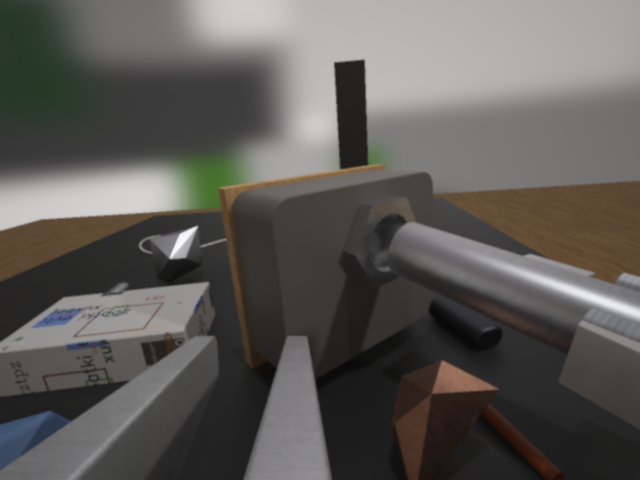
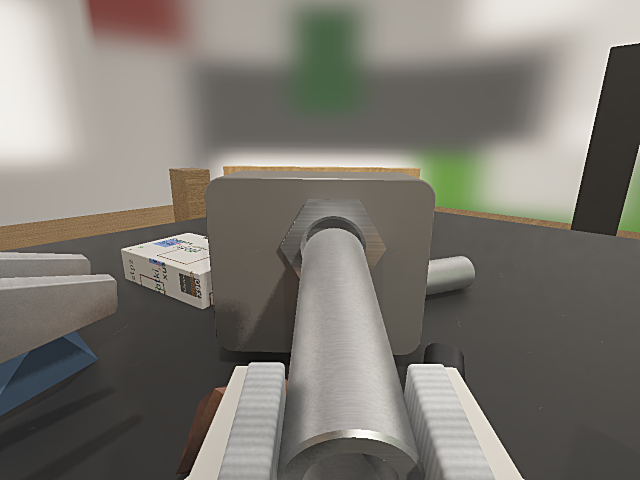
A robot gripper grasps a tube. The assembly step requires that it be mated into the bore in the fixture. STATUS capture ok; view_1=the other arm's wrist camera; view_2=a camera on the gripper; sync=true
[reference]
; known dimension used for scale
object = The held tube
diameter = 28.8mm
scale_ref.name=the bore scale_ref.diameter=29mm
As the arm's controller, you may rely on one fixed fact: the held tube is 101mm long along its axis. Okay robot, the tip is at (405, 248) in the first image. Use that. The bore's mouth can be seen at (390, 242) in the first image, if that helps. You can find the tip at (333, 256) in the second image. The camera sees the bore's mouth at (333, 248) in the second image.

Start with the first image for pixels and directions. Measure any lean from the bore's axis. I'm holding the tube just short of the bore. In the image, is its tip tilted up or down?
Up

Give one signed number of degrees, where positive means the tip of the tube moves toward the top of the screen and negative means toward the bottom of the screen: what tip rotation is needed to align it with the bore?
-6

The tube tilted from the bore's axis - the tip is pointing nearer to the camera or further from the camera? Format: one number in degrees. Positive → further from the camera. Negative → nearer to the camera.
-4
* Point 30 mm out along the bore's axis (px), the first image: (438, 254)
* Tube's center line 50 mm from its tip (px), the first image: (502, 286)
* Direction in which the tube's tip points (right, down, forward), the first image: [-0.62, -0.30, 0.72]
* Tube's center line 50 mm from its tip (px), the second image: (338, 322)
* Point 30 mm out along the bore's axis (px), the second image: (334, 269)
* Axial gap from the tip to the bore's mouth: 1.03 cm
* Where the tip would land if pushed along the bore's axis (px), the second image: (333, 250)
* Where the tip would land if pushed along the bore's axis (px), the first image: (390, 244)

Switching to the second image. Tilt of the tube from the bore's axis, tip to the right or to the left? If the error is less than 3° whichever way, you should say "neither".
neither

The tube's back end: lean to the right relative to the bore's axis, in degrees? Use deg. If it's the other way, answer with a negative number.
1
